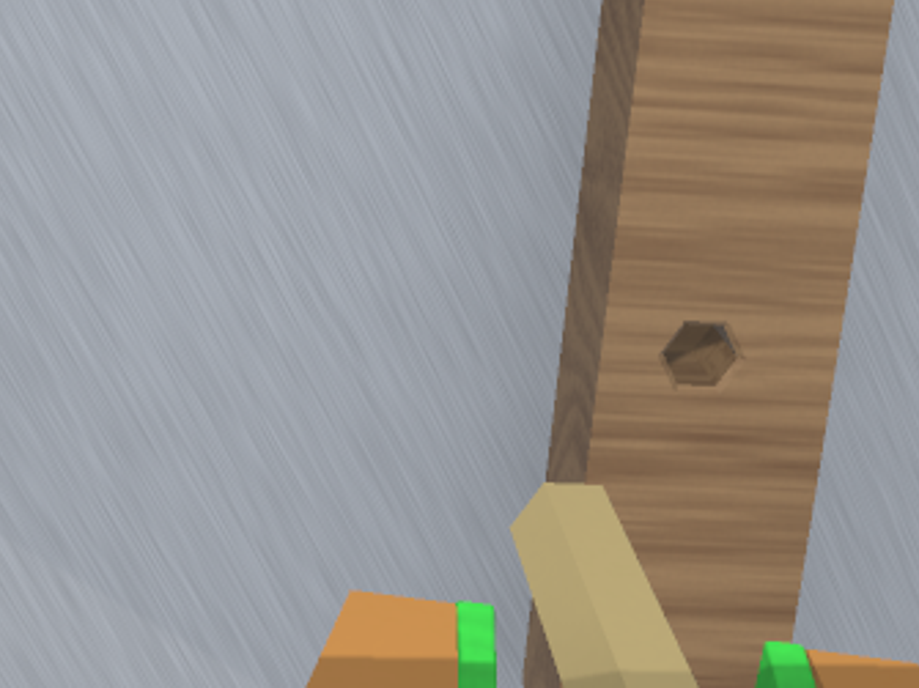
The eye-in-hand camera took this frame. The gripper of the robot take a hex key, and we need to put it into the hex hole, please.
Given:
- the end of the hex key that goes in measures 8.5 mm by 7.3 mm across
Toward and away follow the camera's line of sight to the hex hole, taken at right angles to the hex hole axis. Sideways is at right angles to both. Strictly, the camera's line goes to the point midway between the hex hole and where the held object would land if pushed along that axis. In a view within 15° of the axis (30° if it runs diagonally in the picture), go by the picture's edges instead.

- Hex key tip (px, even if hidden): (565, 526)
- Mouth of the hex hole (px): (702, 358)
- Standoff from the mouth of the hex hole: 64 mm
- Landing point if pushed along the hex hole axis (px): (441, 222)
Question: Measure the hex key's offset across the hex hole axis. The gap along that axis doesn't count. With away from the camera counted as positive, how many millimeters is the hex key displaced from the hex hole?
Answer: -31 mm
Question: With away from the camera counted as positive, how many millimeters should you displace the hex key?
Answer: 31 mm
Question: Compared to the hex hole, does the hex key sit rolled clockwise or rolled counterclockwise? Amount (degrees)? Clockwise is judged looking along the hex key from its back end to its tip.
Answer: 0 degrees
